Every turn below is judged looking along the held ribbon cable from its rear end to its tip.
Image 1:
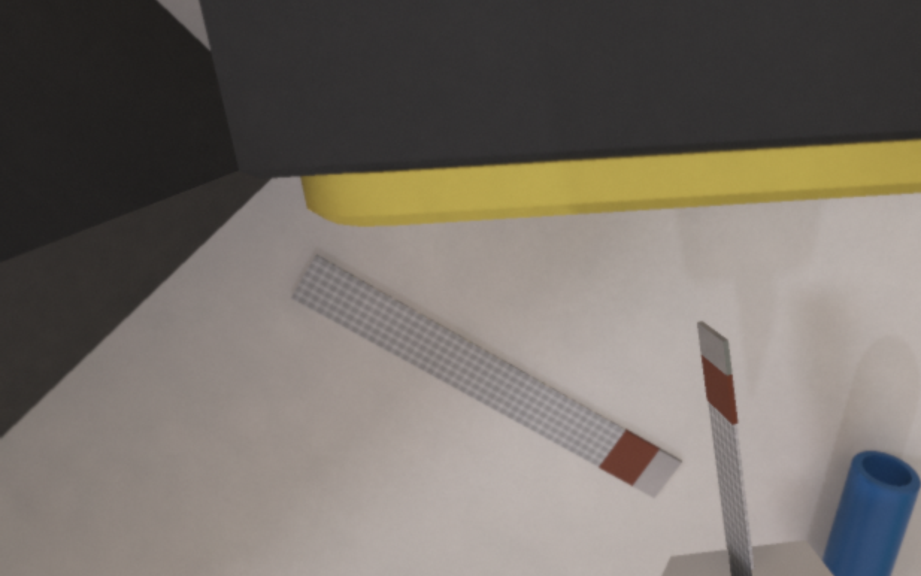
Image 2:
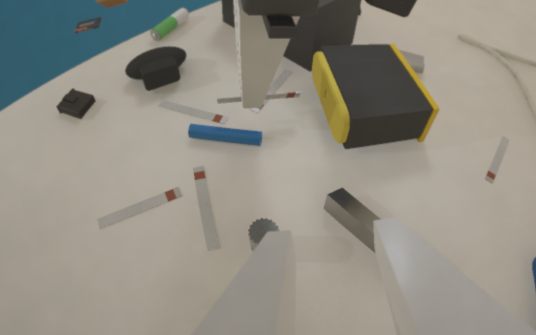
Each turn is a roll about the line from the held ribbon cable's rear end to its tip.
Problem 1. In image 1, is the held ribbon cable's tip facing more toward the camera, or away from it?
Toward

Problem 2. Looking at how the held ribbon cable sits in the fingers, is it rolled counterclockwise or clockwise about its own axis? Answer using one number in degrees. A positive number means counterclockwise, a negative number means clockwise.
-21
